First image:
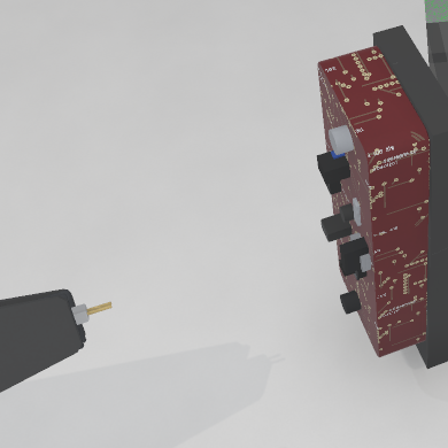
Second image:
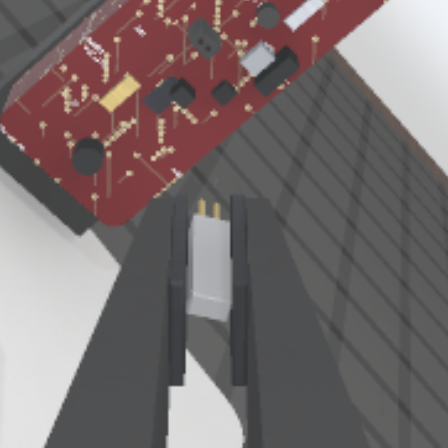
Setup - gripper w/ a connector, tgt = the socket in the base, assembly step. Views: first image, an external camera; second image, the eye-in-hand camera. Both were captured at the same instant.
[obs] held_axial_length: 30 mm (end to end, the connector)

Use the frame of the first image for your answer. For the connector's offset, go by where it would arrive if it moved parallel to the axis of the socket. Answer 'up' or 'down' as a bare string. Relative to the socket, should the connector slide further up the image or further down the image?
up
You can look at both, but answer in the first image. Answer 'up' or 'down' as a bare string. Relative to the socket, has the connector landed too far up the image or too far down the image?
down
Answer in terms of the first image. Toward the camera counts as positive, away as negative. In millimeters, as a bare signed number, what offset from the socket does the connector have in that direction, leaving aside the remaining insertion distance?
0.9
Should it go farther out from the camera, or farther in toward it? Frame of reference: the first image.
Farther out from the camera, 0.9 mm.
